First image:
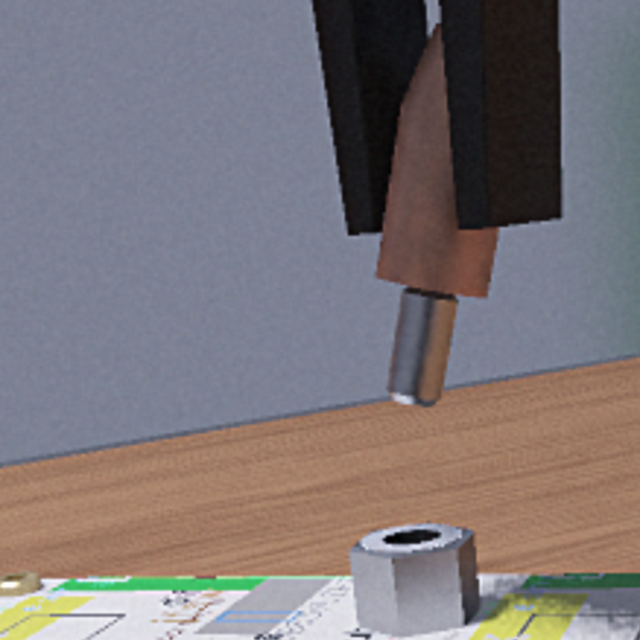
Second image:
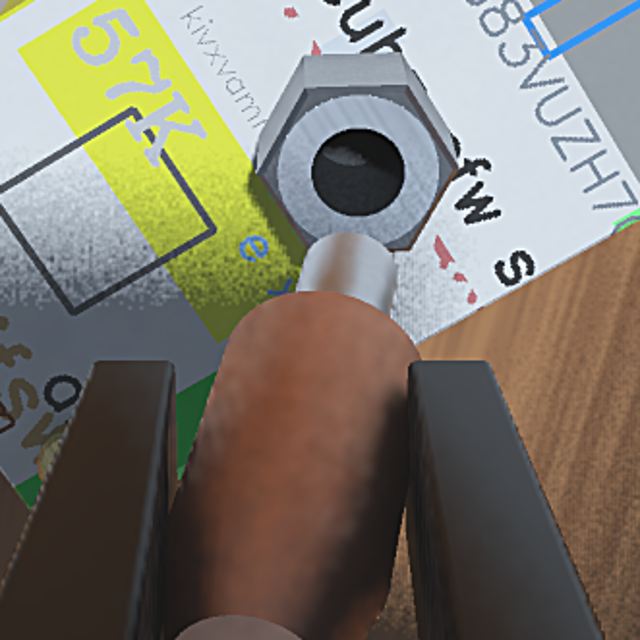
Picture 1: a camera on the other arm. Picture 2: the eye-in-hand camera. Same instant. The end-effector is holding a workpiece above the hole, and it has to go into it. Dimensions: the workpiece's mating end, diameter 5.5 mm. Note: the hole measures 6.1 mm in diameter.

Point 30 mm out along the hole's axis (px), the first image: (378, 225)
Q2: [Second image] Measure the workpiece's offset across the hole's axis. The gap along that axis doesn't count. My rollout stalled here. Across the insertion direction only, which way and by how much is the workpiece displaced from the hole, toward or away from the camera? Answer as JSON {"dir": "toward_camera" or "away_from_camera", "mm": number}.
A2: {"dir": "away_from_camera", "mm": 1}
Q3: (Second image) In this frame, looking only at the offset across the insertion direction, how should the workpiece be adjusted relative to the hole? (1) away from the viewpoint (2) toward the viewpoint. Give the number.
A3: 2
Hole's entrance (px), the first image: (411, 537)
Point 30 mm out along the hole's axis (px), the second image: (378, 358)
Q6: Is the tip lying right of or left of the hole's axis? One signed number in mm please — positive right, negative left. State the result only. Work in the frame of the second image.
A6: -1
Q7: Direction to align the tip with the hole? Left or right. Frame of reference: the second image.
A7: Right
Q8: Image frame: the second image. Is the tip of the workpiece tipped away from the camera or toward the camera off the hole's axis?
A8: Toward
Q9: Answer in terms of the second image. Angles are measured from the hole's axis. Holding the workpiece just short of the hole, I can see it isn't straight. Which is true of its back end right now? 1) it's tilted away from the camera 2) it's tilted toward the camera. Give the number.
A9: 1
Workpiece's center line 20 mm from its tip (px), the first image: (448, 187)
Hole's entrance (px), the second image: (358, 172)
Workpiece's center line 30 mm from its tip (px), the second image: (259, 625)
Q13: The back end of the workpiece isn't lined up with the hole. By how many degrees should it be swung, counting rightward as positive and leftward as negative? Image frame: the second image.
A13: +10.6°
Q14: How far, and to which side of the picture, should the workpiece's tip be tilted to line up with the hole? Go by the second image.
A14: 10.6° to the left
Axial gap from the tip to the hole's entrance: 13 mm
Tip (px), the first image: (412, 402)
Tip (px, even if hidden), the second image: (352, 264)
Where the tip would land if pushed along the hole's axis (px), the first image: (426, 535)
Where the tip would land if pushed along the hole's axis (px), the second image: (346, 191)
